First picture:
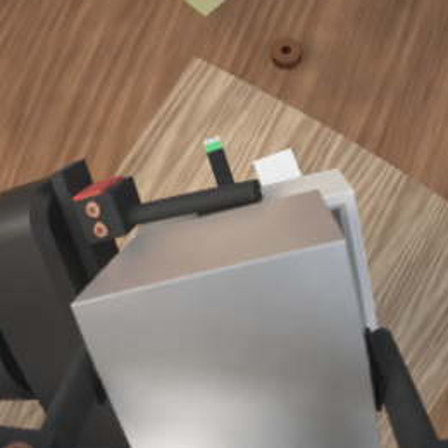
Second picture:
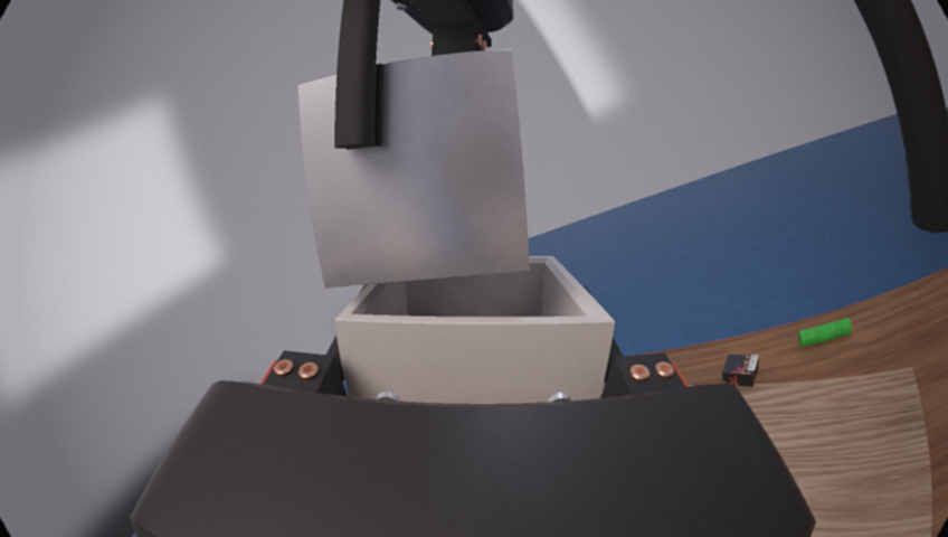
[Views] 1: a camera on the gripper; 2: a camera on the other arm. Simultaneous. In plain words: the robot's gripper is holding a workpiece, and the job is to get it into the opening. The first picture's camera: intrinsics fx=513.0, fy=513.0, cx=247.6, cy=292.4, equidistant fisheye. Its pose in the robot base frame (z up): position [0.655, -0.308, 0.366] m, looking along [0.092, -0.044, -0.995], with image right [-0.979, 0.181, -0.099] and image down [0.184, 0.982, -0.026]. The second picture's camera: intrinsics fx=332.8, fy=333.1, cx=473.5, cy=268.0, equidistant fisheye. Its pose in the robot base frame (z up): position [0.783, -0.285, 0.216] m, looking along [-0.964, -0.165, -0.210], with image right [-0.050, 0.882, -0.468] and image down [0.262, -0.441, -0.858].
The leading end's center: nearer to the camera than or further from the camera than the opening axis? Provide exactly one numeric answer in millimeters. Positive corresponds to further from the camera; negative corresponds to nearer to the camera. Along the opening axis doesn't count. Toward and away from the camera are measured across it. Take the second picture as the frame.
-1.5
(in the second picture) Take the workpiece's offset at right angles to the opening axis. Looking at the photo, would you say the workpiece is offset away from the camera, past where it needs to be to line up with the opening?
No
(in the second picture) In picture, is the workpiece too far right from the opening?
No
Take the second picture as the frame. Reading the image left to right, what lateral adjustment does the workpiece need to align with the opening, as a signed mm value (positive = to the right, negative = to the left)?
+14.5 mm
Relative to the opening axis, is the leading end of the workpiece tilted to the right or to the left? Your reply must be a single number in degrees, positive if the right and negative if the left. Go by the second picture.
6
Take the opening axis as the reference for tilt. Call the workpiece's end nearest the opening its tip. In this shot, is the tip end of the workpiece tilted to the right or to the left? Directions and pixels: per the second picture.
It's tilted to the right.
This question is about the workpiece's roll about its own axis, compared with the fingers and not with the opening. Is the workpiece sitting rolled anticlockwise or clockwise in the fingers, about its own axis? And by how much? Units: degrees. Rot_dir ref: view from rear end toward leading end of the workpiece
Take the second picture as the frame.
anticlockwise, 16°
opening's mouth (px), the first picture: x=265, y=318
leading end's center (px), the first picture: x=249, y=297
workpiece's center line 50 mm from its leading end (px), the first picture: x=240, y=376
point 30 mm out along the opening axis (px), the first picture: x=268, y=367
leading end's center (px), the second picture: x=434, y=254
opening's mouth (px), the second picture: x=474, y=279
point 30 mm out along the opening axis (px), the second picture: x=475, y=196
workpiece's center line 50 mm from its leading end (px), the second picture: x=418, y=111
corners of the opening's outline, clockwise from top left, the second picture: x=404, y=257, x=545, y=258, x=590, y=313, x=359, y=311
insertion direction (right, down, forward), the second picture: [0.00, 0.96, 0.26]
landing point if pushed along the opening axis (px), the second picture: x=434, y=280
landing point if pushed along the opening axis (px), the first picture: x=249, y=284
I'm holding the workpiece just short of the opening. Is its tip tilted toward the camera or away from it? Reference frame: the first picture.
Away from the camera.
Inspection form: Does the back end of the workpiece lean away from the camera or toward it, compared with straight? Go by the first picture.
The back end leans 5° toward the camera.
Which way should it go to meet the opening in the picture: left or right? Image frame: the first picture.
Right
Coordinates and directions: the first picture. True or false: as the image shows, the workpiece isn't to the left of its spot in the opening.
False
